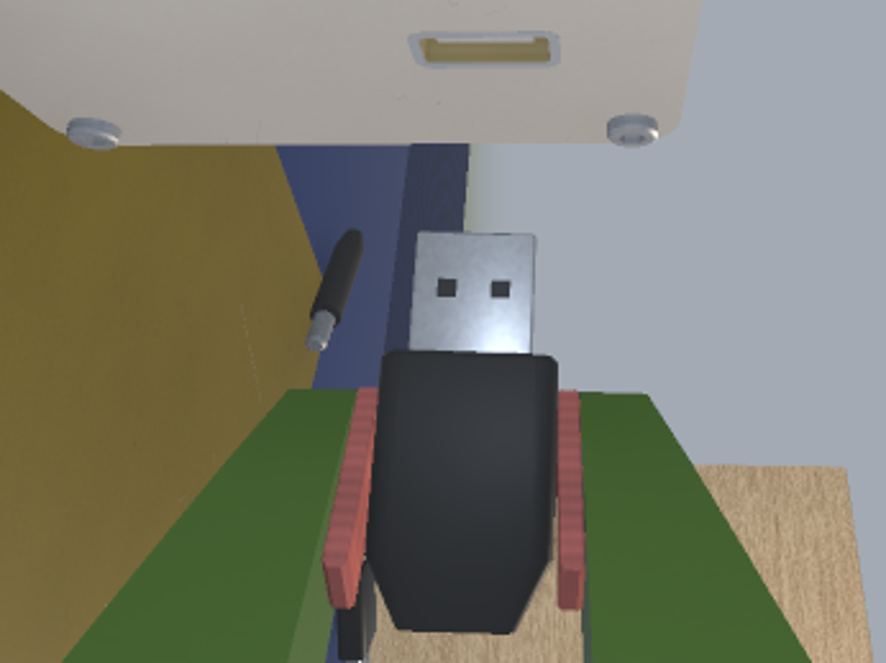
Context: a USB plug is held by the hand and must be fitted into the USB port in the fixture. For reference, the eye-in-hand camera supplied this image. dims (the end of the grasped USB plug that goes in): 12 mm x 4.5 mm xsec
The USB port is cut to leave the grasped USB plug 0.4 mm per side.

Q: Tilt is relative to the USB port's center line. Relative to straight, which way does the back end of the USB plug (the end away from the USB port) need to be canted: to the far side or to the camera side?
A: Camera side

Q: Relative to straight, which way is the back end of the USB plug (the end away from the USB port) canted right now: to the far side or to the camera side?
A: Far side

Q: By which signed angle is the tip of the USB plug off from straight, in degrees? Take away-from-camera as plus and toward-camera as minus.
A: -4.2°

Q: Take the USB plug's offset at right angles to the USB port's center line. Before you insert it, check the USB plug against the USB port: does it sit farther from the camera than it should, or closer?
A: Farther
